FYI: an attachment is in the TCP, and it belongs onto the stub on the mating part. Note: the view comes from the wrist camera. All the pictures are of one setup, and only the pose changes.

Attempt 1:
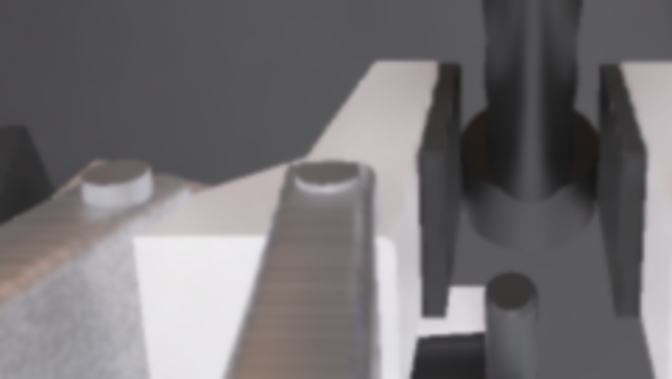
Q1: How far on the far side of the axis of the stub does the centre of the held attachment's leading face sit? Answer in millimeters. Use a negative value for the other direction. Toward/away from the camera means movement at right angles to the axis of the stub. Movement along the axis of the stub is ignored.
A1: -2.3
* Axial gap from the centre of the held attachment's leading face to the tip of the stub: 21.6 mm

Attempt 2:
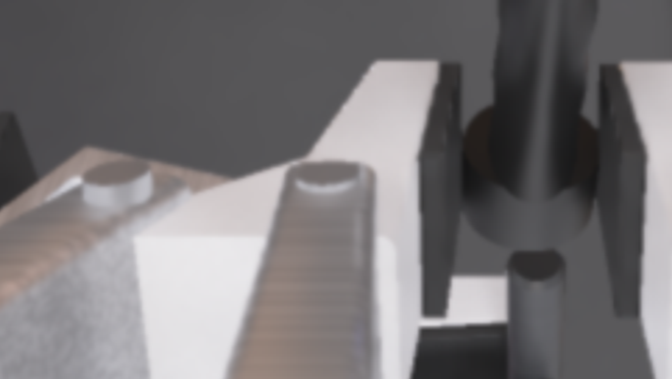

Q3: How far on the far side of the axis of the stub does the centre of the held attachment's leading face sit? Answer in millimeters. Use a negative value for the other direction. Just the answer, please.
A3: 1.2
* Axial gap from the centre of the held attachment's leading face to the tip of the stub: 9.2 mm
